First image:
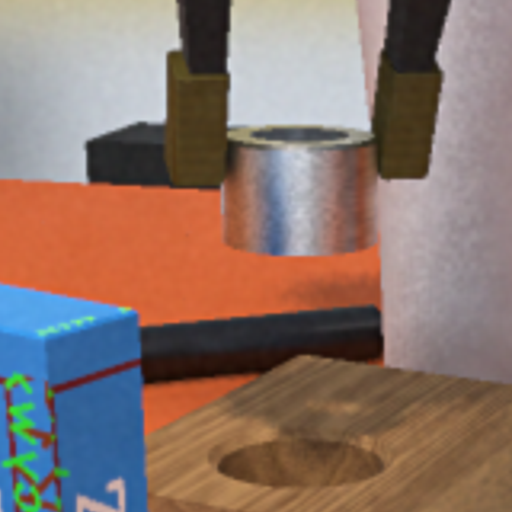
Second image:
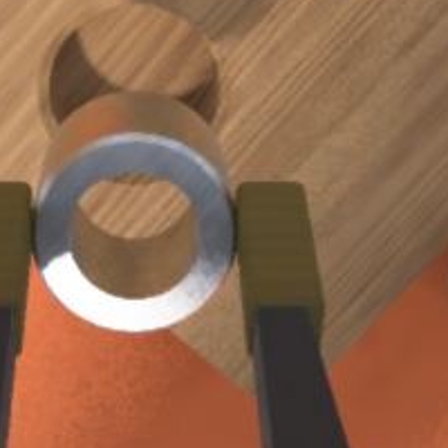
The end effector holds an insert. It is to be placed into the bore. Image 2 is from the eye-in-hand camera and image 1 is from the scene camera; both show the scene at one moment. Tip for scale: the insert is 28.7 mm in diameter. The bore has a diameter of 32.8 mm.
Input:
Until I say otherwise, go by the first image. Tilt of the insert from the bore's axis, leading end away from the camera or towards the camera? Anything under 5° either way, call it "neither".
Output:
neither

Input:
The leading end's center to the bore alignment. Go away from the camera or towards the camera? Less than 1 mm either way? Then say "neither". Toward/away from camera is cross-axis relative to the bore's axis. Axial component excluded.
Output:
neither
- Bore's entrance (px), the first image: x=301, y=456
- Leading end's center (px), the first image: x=300, y=240
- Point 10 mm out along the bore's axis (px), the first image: x=301, y=407
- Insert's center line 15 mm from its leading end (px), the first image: x=299, y=157
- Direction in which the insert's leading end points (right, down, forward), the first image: [-0.02, 0.92, 0.40]
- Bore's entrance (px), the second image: x=134, y=91
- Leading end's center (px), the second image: x=134, y=181
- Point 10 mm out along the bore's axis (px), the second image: x=134, y=109
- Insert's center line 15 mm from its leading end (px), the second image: x=134, y=224
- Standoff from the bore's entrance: 42.3 mm
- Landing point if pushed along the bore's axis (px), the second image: x=134, y=92
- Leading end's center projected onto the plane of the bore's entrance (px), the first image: x=301, y=456

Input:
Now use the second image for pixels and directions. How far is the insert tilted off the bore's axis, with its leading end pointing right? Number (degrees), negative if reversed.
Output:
0
